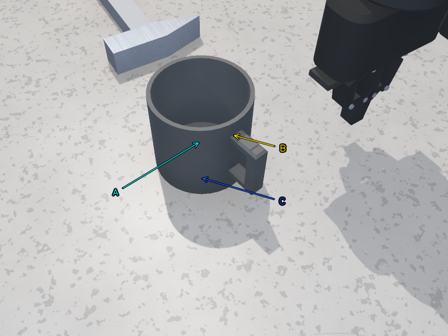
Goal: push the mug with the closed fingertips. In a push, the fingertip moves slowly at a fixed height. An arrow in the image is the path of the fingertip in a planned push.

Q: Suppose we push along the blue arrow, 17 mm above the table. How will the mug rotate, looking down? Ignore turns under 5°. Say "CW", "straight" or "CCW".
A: CW
